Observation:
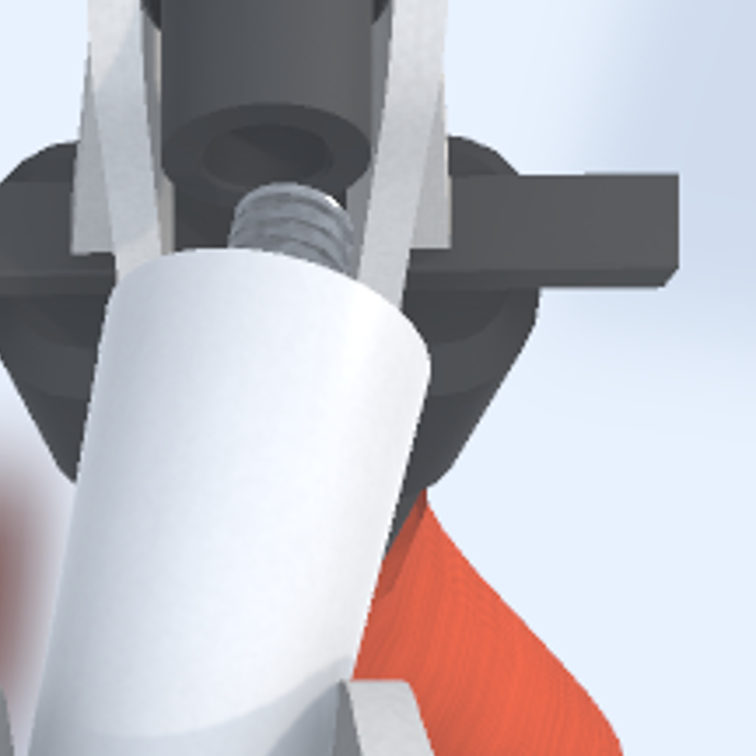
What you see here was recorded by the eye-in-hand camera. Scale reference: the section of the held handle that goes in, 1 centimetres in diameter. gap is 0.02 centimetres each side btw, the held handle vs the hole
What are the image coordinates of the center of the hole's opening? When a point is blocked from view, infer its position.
(265,161)
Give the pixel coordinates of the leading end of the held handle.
(295,223)
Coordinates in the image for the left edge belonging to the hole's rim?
(201,163)
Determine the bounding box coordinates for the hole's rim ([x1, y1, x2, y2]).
[201, 127, 329, 191]
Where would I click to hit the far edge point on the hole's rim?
(266,192)
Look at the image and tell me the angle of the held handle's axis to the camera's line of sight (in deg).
55°
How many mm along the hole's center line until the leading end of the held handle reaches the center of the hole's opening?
5.7 mm
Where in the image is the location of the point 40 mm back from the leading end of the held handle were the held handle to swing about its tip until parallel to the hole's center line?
(291,724)
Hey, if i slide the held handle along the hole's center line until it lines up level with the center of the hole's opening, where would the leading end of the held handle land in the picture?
(295,148)
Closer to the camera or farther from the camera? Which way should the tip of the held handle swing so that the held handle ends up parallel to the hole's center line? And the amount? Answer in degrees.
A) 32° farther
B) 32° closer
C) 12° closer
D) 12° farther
C
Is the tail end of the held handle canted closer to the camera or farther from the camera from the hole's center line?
closer
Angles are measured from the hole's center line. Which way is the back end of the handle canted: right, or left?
It's canted left.
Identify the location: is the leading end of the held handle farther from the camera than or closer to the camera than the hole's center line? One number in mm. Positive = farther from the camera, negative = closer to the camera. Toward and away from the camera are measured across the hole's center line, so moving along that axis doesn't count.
-1.9
